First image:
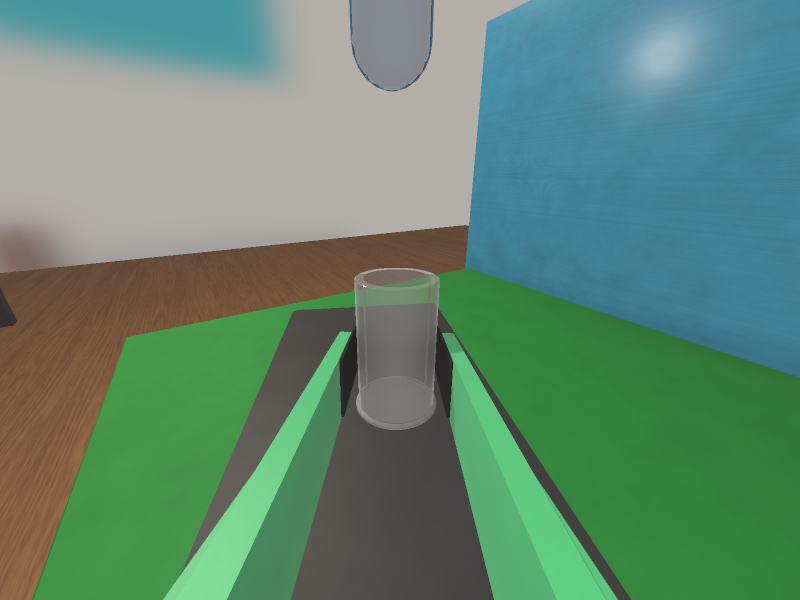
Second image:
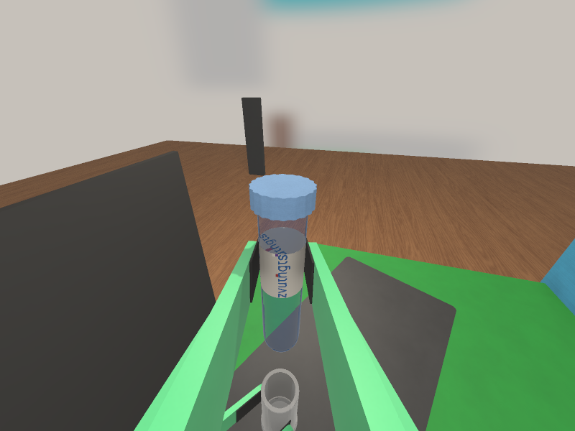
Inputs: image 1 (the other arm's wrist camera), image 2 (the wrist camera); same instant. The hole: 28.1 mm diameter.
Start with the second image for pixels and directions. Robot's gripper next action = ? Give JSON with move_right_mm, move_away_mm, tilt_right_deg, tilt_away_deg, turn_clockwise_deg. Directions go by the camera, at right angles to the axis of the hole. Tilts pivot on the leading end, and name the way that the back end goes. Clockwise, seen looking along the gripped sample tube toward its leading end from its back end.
{"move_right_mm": 0.1, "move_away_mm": -2.8, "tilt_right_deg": 0, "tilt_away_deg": 0, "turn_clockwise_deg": 0}
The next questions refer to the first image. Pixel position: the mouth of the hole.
(397, 277)
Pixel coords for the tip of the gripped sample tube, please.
(391, 89)
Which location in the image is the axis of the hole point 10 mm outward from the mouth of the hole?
(397, 253)
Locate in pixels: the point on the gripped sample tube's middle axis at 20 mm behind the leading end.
(391, 16)
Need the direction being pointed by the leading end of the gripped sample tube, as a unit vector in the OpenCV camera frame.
[0.00, 0.94, 0.34]
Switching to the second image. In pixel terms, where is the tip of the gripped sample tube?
(281, 341)
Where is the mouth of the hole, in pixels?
(280, 389)
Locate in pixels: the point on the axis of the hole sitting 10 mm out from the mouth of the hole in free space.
(280, 383)
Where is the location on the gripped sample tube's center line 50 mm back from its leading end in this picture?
(281, 296)
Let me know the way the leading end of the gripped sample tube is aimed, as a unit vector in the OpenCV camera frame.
[-0.02, 0.88, 0.48]
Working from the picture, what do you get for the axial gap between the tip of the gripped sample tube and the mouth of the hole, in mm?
66.9 mm
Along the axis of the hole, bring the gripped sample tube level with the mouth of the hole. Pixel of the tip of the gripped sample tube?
(280, 385)
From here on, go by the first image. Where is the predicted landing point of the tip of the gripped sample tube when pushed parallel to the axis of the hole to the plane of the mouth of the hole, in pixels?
(391, 276)
